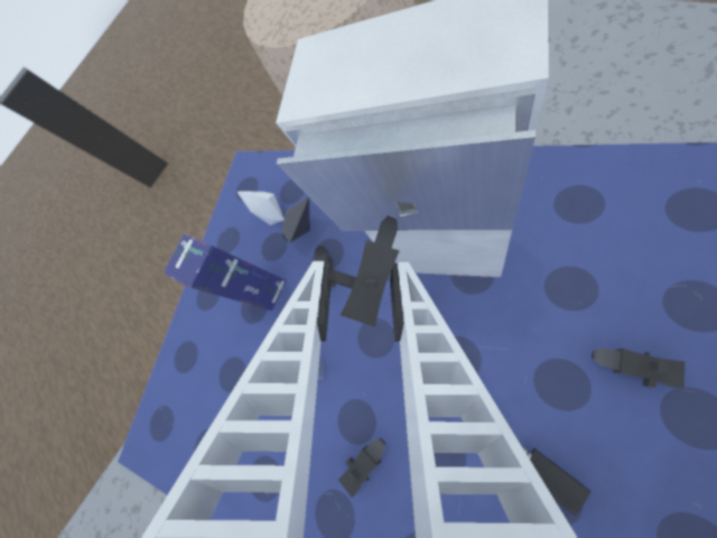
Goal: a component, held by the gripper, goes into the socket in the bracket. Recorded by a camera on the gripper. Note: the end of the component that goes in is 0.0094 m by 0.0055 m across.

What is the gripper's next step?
Swing the component's back end 10° to the right and 4° toward the viewer, pivoting on its leading end. Turn it 20° anticlockwise, as seen from its back end. Shift the component 3.9 mm to the right. Then guide it straight in.
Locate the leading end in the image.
[392, 219]
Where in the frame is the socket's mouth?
[405, 208]
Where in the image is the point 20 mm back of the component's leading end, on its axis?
[372, 278]
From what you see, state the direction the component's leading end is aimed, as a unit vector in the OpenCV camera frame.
[0.32, -0.93, 0.17]
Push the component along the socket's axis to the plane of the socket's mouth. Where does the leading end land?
[393, 207]
